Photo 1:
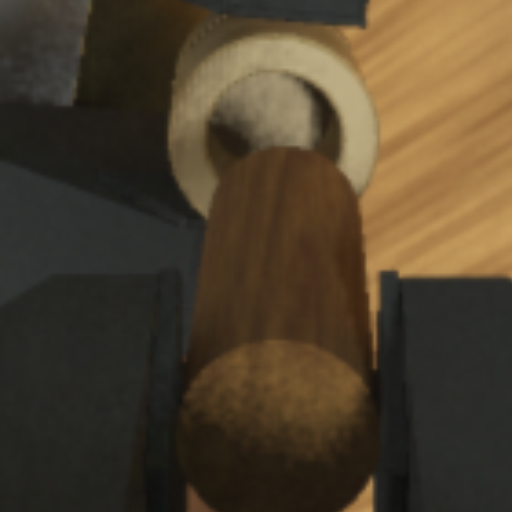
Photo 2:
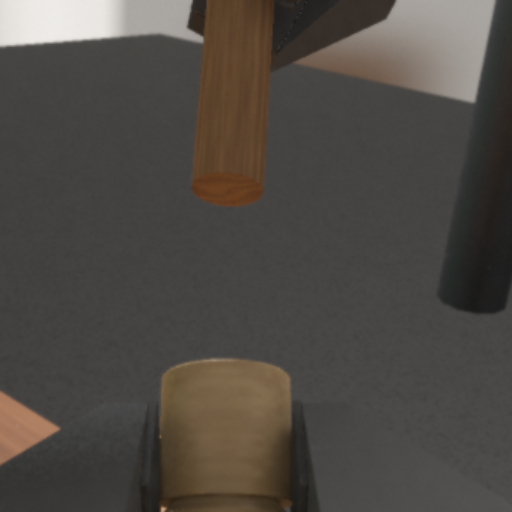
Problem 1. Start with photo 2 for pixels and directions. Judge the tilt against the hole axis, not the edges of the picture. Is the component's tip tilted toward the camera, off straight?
No.

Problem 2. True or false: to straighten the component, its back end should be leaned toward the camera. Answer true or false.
false

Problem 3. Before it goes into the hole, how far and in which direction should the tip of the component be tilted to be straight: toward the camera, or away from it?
2° toward the camera

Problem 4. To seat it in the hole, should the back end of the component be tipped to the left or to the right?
left
